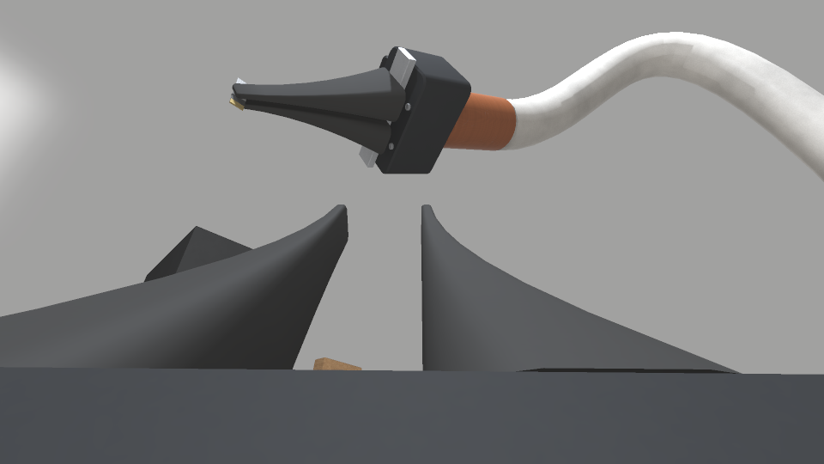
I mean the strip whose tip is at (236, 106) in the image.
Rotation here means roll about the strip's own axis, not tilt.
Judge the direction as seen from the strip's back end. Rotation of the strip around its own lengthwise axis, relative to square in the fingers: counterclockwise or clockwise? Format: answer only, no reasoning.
counterclockwise
